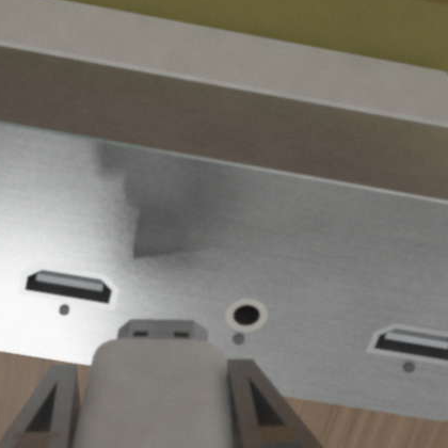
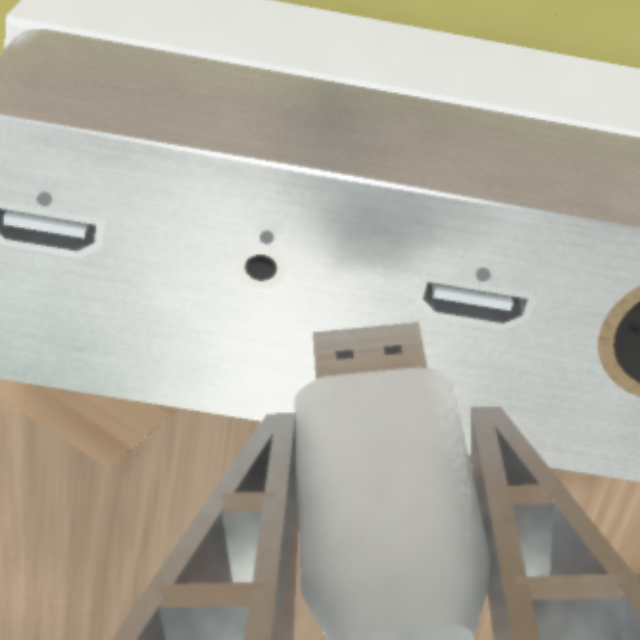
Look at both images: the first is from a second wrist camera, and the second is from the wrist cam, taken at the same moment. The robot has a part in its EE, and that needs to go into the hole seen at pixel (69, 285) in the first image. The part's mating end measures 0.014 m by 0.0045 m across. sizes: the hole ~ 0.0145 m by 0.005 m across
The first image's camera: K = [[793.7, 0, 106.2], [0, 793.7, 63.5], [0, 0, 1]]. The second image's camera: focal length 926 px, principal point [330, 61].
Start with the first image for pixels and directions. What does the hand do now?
Swing the part's rear end 6° to the right and 9° away from the viewer, pivoting on its tip. Twist it 14° clockwise, as seen from its rear end. Move the part 15.3 mm to the left and 1.2 mm toward the viewer. Then push it straight in.

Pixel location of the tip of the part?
[162, 331]

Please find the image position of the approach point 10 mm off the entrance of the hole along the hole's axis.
[65, 328]

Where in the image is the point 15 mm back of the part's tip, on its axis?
[157, 393]

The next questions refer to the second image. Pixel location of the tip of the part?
[366, 336]

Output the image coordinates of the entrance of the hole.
[473, 303]

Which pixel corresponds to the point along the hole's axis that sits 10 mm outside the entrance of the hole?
[482, 353]

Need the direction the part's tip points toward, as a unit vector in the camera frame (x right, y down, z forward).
[-0.07, -0.56, 0.83]

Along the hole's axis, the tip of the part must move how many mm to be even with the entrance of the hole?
8.8 mm

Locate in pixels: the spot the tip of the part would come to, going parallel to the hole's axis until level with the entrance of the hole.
[365, 294]

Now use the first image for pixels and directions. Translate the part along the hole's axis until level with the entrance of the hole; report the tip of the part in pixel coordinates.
[160, 293]
